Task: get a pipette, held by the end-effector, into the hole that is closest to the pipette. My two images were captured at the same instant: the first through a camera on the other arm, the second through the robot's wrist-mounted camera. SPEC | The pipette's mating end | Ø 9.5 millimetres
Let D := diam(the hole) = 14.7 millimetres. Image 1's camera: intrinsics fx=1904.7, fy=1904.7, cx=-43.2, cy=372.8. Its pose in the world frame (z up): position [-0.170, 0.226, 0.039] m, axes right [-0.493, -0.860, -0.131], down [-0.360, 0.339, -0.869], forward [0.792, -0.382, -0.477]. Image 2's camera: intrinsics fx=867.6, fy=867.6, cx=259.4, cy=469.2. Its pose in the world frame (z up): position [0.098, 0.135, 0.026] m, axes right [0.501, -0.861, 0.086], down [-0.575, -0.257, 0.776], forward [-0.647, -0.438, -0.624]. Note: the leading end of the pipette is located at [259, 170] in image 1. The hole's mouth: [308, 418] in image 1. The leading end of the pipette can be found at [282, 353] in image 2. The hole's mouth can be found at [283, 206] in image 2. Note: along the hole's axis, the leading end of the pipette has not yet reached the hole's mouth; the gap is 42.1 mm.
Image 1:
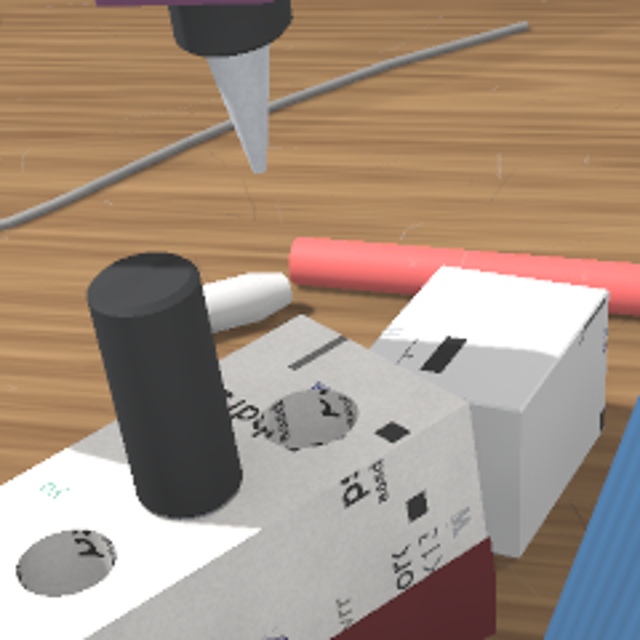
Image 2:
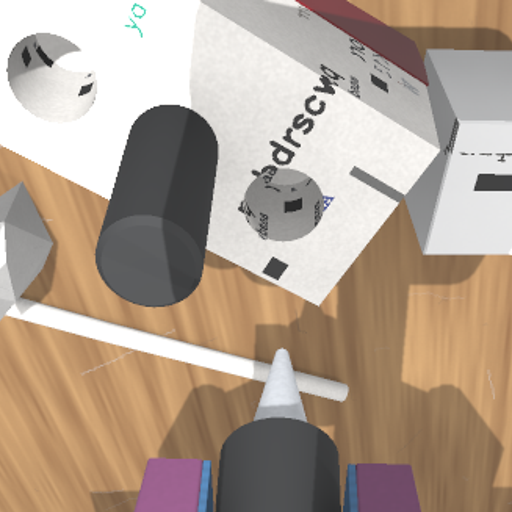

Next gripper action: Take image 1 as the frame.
It's lined up and straight, so push it straight in.
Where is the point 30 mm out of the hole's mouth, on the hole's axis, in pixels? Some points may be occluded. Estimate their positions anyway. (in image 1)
[276, 246]
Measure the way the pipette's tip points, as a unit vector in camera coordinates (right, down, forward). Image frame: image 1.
[0.25, 0.81, 0.53]
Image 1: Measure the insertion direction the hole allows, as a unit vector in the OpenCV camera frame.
[0.25, 0.81, 0.52]
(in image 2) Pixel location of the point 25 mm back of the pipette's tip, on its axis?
[278, 479]
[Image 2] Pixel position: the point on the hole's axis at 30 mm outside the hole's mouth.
[280, 306]
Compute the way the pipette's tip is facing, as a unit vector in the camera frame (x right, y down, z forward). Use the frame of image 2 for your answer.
[0.03, -0.74, 0.68]
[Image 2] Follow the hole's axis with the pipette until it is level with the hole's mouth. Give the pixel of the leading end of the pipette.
[285, 203]
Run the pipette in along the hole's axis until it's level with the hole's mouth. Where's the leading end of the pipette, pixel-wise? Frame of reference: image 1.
[306, 416]
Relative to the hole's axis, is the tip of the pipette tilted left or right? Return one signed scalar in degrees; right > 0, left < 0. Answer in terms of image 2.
0
